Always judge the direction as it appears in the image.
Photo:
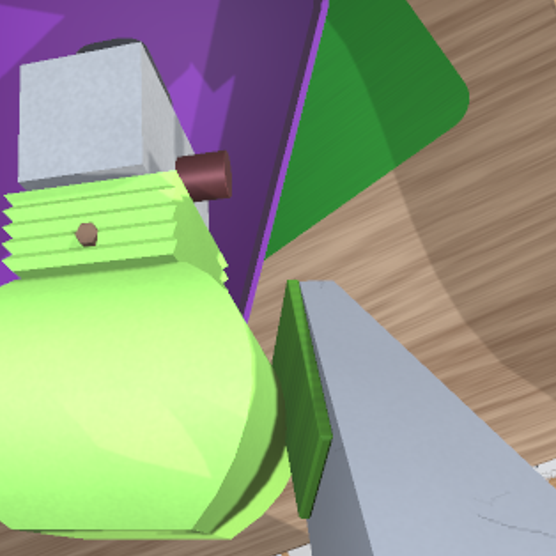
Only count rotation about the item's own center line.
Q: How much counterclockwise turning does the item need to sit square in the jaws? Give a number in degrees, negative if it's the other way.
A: -17

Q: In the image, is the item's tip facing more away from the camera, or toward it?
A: away
